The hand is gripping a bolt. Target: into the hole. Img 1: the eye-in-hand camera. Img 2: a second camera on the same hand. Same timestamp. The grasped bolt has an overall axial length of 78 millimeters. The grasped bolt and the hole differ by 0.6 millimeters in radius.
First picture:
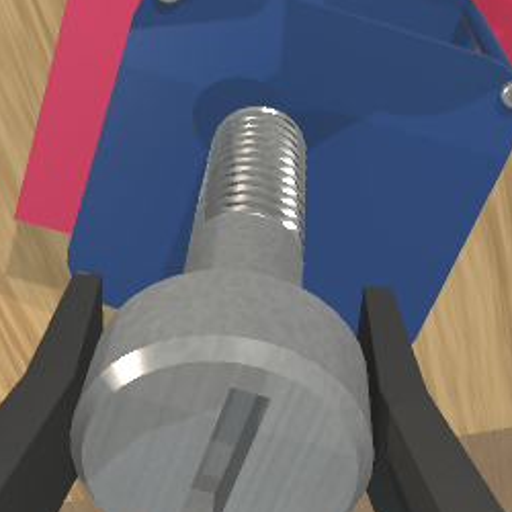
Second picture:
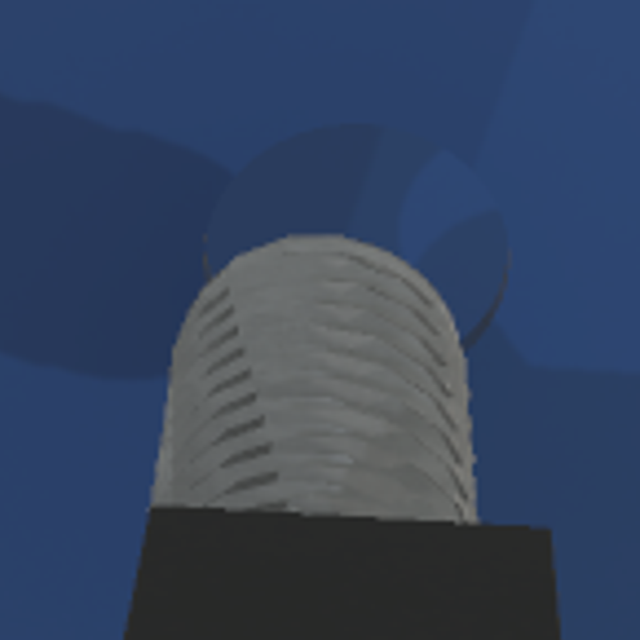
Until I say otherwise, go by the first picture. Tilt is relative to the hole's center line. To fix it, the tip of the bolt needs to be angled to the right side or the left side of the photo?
It needs to be angled to the left side.

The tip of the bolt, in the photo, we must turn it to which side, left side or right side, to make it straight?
left

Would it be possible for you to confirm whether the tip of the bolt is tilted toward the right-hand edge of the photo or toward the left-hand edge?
It is tilted toward the right-hand edge.

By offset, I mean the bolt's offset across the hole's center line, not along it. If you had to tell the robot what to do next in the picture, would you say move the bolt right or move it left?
I'd say move it left.

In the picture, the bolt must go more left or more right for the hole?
More left

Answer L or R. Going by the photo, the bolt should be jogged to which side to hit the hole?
L

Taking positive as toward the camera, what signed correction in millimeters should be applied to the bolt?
+2.1 mm

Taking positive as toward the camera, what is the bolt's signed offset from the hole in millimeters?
-2.1 mm

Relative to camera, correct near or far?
Near
